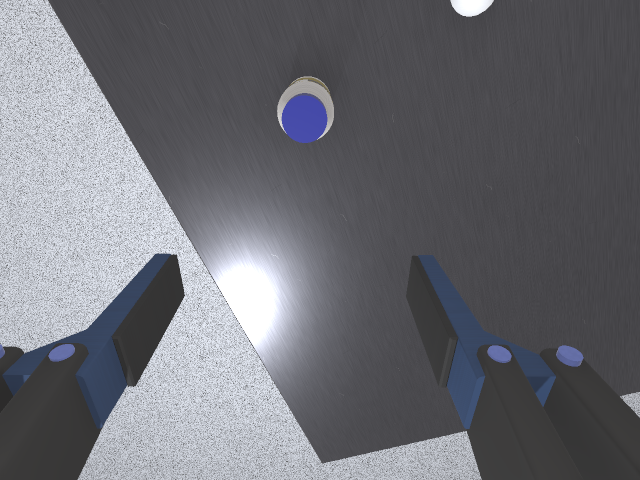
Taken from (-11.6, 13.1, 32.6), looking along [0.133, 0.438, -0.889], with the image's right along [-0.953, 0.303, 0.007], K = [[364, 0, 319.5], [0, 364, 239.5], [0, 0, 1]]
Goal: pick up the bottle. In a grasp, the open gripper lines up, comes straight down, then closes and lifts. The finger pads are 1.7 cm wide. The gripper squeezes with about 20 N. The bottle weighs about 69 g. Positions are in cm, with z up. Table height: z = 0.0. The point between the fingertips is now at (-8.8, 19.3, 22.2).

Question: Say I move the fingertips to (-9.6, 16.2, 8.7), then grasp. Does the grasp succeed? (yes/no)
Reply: yes
